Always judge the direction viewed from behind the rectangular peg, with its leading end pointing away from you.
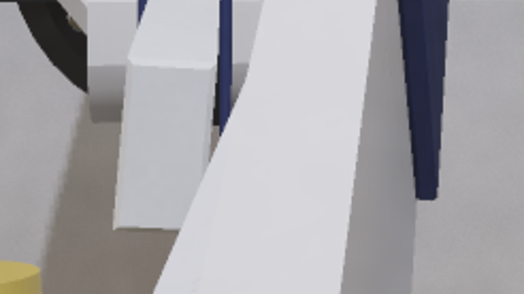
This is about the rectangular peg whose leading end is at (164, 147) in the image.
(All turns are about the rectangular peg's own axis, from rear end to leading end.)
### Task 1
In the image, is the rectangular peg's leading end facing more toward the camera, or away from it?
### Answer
Toward
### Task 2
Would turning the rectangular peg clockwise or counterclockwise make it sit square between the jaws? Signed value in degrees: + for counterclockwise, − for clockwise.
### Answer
-5
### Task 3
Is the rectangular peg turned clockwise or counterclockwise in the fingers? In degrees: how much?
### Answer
Counterclockwise, 5°
